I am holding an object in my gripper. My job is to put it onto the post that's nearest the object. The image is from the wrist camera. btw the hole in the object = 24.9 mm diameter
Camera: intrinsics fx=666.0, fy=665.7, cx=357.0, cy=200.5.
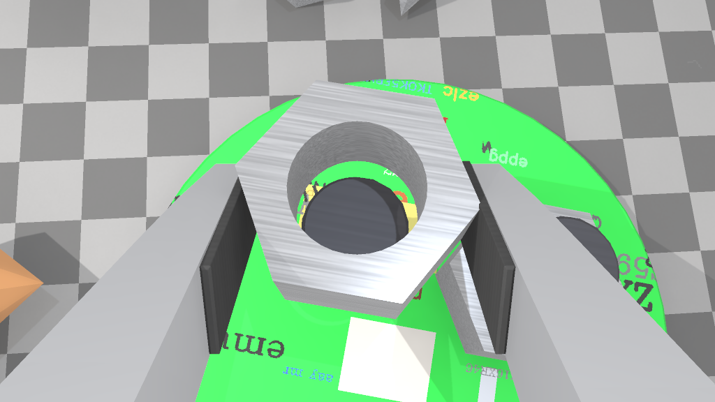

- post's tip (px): (355, 227)
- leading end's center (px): (357, 217)
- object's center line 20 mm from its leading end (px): (357, 186)
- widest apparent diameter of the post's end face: 101 px
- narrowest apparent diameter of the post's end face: 98 px
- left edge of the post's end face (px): (305, 227)
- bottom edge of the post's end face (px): (355, 278)
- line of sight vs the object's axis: 16 deg
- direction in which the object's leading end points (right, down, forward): [0.00, 0.30, 0.95]
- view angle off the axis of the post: 13 deg
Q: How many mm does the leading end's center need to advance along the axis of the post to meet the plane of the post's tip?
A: Hard to tell when looking along the axis: roughly 0 to 9 mm. A look from the side would help.
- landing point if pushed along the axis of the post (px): (355, 223)
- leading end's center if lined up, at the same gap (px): (357, 221)
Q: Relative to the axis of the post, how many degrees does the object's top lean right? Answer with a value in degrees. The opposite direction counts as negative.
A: -4
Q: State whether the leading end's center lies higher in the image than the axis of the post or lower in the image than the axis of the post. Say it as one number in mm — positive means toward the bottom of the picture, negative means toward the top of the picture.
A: -0.9
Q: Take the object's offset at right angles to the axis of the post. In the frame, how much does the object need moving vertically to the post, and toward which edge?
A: 0.9 mm, toward the bottom edge
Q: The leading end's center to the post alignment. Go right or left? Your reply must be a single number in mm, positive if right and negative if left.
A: 0.1
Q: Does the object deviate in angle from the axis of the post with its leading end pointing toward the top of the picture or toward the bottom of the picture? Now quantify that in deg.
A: down, 3 deg
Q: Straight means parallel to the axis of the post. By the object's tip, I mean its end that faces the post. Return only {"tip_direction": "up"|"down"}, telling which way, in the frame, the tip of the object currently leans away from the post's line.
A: {"tip_direction": "down"}
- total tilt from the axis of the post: 5 deg
